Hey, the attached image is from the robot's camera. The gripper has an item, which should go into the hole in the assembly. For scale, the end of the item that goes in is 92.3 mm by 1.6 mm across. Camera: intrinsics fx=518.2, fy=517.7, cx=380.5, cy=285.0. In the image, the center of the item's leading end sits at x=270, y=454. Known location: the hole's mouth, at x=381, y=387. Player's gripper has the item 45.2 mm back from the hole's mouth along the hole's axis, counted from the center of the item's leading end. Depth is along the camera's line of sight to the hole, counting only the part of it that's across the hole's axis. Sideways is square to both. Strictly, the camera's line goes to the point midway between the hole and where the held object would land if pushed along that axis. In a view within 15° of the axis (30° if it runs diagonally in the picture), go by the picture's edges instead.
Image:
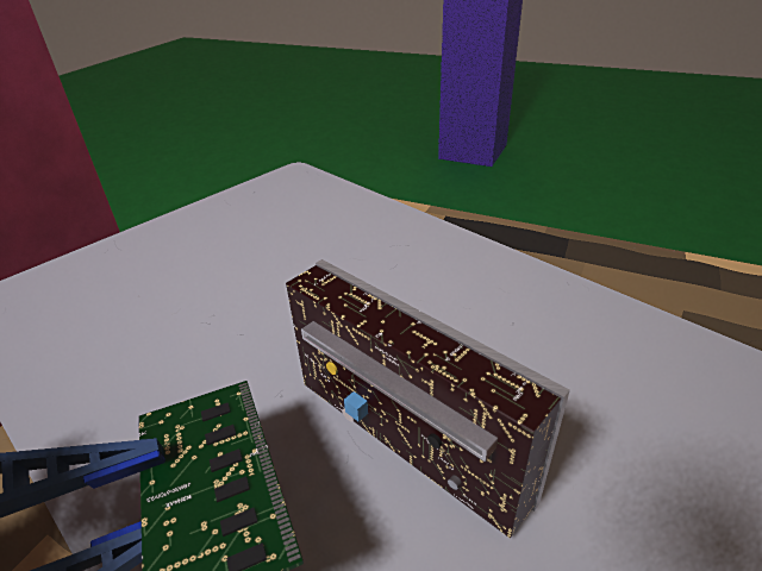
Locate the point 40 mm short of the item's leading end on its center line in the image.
x=158, y=496
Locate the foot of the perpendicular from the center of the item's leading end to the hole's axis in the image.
x=293, y=462
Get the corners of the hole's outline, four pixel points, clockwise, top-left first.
x=305, y=334, x=479, y=449, x=478, y=454, x=306, y=338
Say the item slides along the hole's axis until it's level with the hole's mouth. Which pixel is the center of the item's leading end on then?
x=355, y=385
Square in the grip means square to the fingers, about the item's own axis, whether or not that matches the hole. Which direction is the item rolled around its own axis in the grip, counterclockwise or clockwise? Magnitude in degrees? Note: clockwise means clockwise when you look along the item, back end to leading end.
Counterclockwise, 26.2°
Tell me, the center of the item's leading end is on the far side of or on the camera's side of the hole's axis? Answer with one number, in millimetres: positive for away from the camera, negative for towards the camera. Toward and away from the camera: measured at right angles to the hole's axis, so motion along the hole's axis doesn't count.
17.5
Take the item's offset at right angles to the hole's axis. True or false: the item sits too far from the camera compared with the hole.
True
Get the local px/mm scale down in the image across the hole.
2.6
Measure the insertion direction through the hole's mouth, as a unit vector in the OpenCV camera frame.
[0.67, -0.46, 0.57]
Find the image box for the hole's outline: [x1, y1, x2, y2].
[305, 334, 479, 454]
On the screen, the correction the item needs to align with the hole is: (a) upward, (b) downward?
(b) downward
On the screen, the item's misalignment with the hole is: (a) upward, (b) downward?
(a) upward
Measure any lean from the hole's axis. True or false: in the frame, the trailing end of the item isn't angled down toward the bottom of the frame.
True
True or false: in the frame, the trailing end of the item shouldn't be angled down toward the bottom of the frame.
False
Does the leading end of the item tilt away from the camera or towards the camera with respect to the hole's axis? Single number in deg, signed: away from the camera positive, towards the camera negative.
-14.2
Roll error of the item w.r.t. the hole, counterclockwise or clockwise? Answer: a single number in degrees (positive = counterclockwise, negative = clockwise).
6.6
